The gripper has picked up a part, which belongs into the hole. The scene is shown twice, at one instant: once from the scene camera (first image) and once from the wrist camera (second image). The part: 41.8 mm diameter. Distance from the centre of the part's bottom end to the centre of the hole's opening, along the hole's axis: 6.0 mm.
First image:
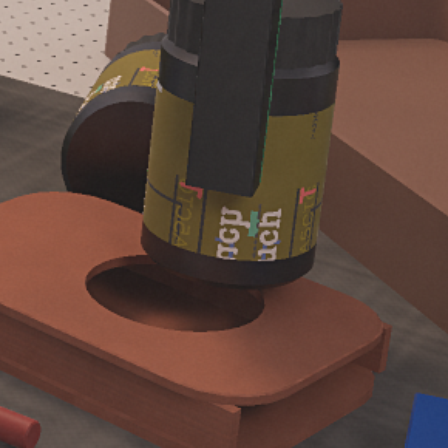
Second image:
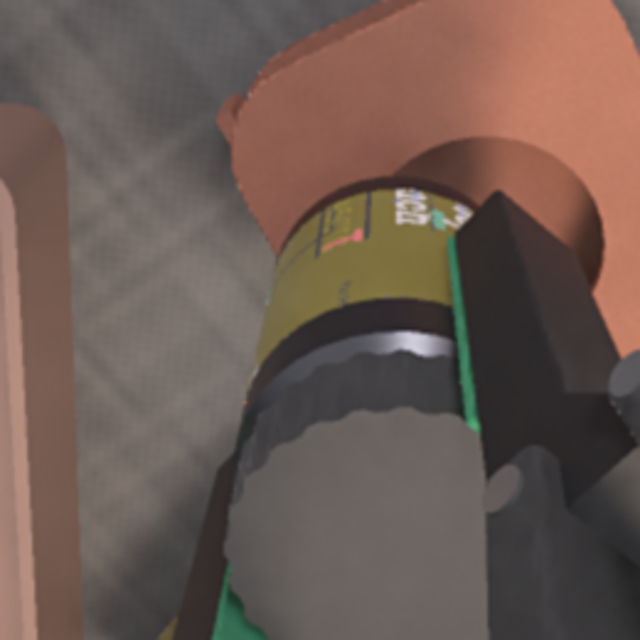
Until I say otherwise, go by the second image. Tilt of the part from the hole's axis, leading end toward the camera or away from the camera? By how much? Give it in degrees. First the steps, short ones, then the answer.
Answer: If it were straight, the part would be seen about 27° from end-on
It's seen about 28° from end-on
Its tail end leans 28 - 27 = 1° away from the camera, so its leading end points toward the camera
Answer: 1 degree toward
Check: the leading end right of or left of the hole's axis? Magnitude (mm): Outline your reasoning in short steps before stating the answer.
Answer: Leading end at (395, 284), hole at (482, 251)
Gap along the axis ≈ 6.0 mm
Pushed straight in, it lands at (396, 268)
Its miss has a component of 87.8 px left
Scale that way ≈ 5.68 px/mm
Offset = 87.8 / 5.68 = 15.5 mm
Answer: 15.5 mm left
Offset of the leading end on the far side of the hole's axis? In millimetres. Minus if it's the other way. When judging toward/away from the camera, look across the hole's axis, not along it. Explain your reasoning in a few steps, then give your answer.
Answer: The second image: leading end at (395, 284), hole at (482, 251)
The first image: leading end at (225, 257), hole at (174, 291)
Let g be the gap along the axis, d the offset away from the second image's camera, and s the offset to the right in the second image
s ≈ -15.5 mm
In the second image it looks 3.2 mm out along the axis: 0.43 g + 0.9 d + 0.08 s = 3.2
In the first image it looks 9.9 mm out along the axis: 0.92 g + 0.32 d - 0.24 s = 9.9
Solving: g = 6.0 mm, d = 2.1 mm
Answer: 2.1
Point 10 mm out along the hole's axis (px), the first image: (179, 252)
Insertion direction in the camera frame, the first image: [-0.09, 0.96, 0.27]
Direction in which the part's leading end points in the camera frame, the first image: [-0.08, 0.96, 0.26]
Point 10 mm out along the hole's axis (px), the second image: (487, 276)
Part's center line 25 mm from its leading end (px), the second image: (396, 362)
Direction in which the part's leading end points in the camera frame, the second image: [0.02, -0.33, 0.94]
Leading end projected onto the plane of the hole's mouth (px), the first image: (222, 280)
